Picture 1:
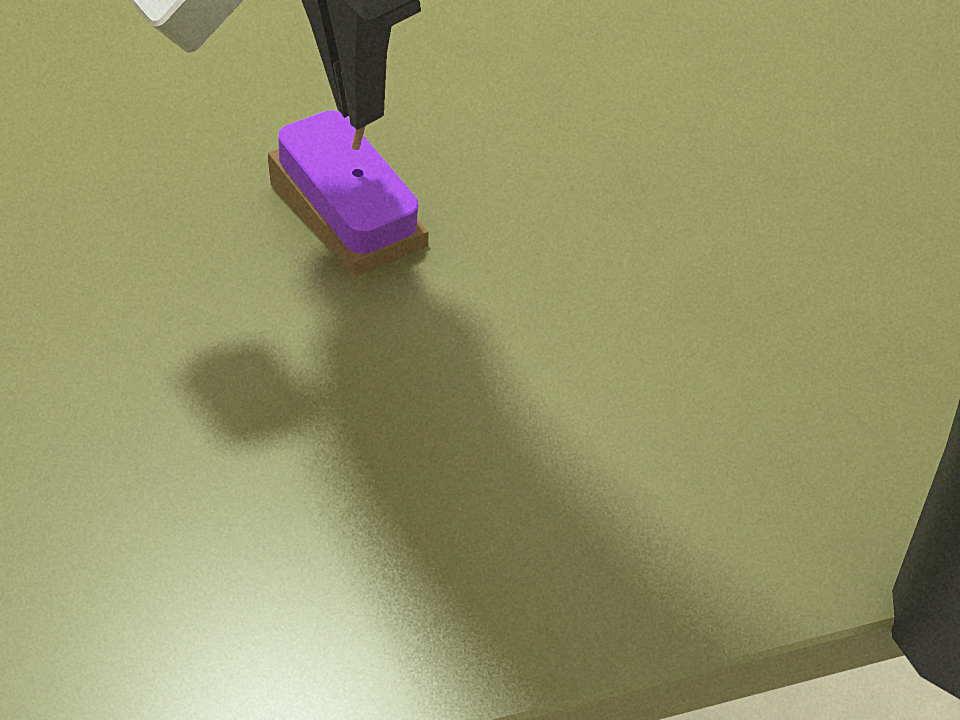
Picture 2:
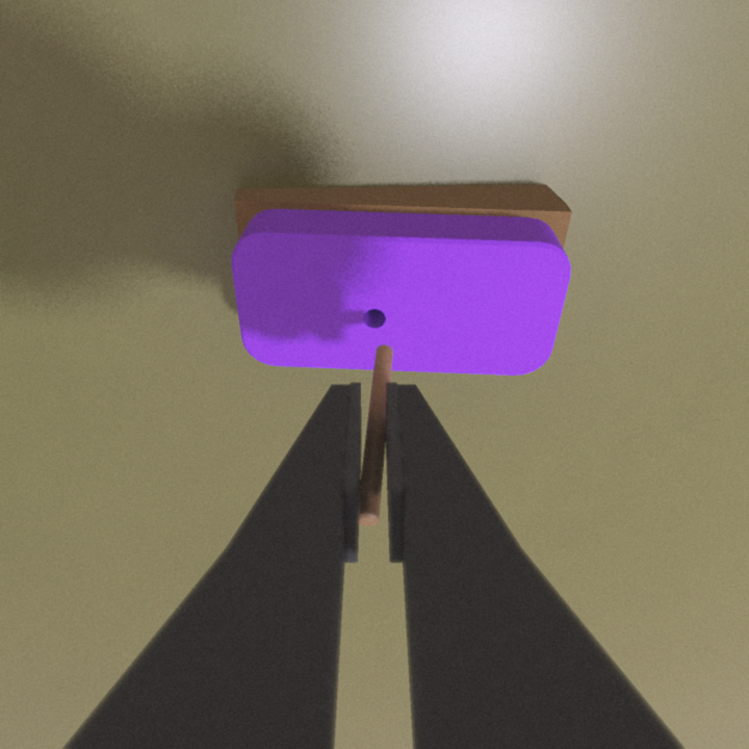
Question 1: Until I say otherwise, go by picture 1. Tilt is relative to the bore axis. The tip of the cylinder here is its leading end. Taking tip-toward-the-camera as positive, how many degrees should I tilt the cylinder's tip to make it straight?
-3.2 degrees

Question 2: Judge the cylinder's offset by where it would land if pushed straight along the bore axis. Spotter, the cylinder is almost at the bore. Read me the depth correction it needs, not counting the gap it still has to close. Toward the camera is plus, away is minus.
+2.4 mm

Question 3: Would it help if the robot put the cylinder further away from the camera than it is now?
No

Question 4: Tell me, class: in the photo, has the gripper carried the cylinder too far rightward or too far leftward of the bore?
It has carried it too far leftward.

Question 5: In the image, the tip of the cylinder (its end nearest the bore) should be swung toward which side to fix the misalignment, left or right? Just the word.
right

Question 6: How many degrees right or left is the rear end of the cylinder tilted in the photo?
9.2° right.

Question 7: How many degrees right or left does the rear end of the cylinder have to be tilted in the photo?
9.2° left.
